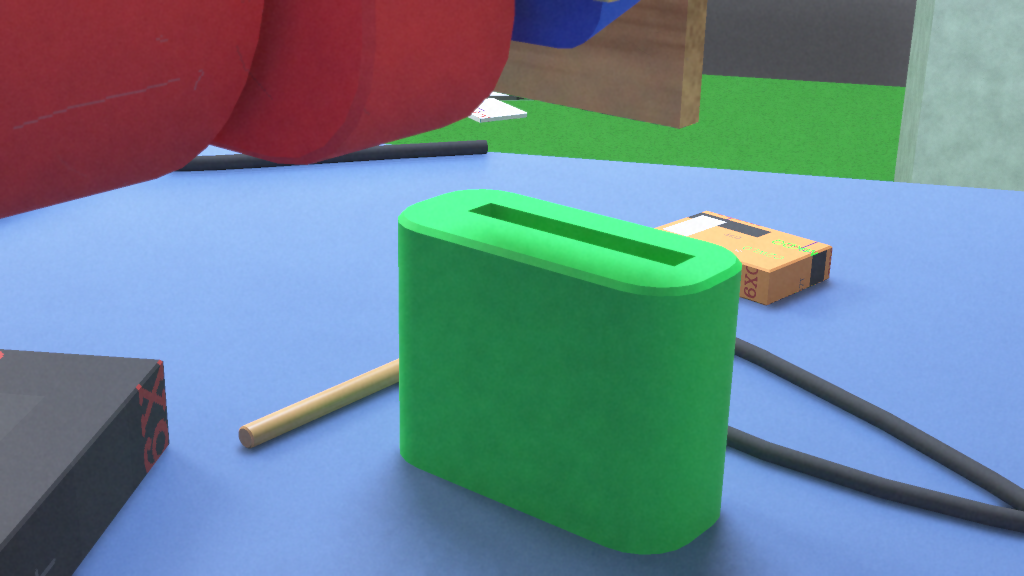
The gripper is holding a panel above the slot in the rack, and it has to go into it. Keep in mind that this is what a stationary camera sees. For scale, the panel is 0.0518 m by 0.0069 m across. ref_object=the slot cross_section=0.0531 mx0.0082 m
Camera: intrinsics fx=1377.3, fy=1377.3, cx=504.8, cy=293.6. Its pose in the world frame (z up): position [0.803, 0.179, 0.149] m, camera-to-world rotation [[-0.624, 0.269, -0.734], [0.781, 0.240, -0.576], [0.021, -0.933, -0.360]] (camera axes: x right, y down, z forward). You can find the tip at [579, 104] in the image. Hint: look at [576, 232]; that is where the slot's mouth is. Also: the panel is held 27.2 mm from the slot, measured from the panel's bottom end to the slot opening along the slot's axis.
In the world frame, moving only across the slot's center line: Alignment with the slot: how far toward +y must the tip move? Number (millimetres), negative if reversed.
0.5
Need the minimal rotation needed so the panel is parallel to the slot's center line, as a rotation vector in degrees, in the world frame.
[0, 0, 0]
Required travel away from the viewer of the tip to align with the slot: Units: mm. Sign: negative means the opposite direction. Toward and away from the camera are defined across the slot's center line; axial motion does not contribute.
-0.1
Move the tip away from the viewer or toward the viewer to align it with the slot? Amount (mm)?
0.1 mm toward
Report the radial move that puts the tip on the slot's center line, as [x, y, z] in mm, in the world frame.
[-0.3, 0.5, 0.0]
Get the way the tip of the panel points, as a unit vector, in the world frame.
[0.00, 0.00, -1.00]
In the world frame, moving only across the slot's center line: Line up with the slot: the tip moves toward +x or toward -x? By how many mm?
0.3 mm -x
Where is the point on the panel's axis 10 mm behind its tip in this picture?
[581, 55]
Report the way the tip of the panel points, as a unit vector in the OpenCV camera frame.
[-0.02, 0.93, 0.36]
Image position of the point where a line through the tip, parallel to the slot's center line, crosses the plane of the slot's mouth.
[573, 232]
